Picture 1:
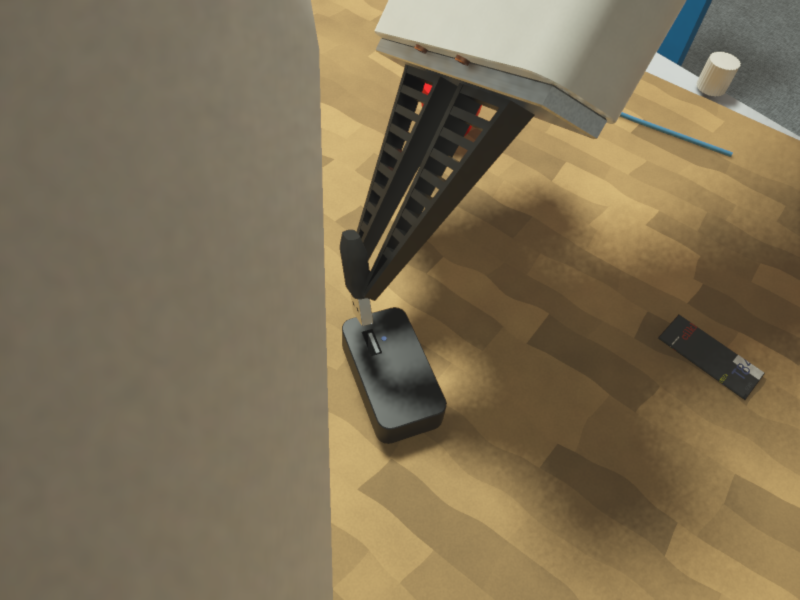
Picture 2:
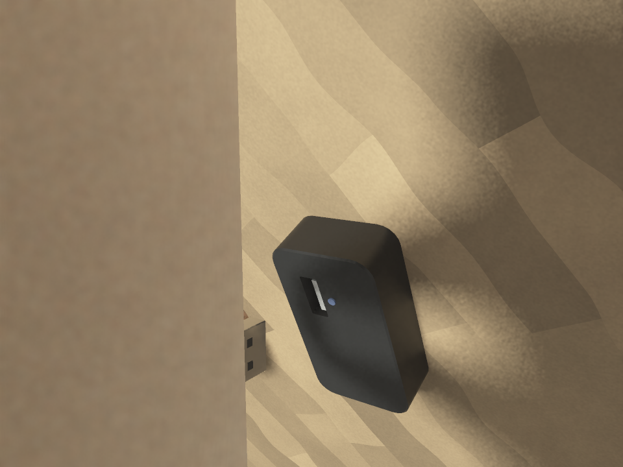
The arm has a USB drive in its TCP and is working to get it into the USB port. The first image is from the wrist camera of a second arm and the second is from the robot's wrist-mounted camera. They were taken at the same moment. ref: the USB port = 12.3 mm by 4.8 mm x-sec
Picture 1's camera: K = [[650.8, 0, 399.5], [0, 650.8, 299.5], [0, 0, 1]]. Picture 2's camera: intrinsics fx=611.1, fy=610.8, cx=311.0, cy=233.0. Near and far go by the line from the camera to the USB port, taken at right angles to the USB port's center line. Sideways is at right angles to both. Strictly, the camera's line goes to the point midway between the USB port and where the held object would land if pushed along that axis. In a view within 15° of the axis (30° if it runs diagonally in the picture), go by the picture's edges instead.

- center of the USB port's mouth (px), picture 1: [371, 342]
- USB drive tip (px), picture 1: [363, 318]
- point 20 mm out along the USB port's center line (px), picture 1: [373, 314]
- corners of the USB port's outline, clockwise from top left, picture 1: [361, 331], [372, 328], [382, 353], [371, 356]
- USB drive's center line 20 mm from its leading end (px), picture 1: [356, 271]
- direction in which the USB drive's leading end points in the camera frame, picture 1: [0.10, 0.87, 0.48]
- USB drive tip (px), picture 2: [258, 343]
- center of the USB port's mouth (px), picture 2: [314, 297]
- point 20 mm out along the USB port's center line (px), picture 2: [267, 356]
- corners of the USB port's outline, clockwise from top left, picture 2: [299, 276], [315, 279], [328, 317], [312, 313]
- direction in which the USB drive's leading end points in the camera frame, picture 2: [0.57, -0.18, 0.80]
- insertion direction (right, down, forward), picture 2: [0.51, -0.60, 0.62]
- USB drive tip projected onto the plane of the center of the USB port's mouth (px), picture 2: [300, 291]
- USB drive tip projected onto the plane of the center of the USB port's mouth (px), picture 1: [362, 342]
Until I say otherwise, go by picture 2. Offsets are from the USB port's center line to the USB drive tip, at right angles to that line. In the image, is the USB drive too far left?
Yes
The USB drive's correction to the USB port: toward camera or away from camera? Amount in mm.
Toward camera, 2 mm.
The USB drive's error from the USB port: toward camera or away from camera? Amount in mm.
Away from camera, 2 mm.
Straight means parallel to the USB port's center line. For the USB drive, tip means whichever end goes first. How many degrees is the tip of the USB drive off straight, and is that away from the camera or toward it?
21°, away from the camera
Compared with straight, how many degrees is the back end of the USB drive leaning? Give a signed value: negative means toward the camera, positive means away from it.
-21°
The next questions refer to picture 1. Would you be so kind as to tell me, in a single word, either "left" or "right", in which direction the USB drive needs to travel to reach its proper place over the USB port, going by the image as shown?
right
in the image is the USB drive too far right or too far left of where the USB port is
too far left
